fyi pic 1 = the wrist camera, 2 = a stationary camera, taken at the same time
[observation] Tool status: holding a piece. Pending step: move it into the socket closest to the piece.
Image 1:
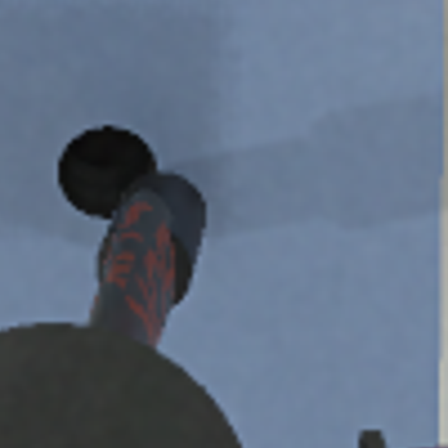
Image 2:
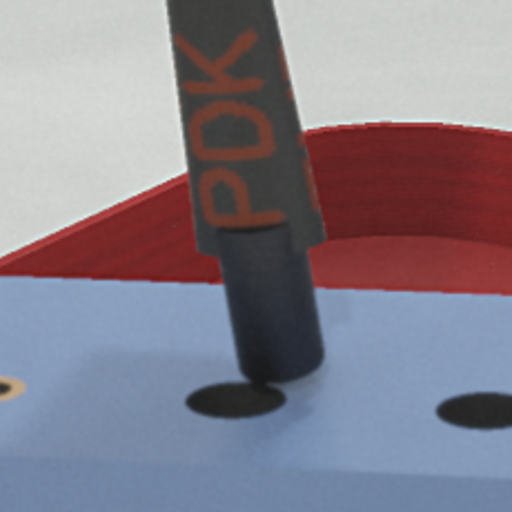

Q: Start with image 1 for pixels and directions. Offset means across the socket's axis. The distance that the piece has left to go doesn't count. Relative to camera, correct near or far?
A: Near
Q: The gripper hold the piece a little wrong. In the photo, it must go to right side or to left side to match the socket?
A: Left side
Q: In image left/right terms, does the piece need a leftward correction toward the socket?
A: Yes
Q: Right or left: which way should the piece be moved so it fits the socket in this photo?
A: left
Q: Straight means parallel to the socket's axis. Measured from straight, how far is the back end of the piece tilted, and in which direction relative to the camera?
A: 6°, toward the camera
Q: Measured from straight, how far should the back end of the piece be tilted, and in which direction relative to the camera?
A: 6°, away from the camera
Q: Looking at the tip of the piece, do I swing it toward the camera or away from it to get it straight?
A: Toward
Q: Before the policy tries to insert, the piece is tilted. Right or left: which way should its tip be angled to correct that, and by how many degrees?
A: Left, 8 degrees
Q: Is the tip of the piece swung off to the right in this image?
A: Yes.
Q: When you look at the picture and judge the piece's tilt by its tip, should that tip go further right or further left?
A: The tip should go further left.
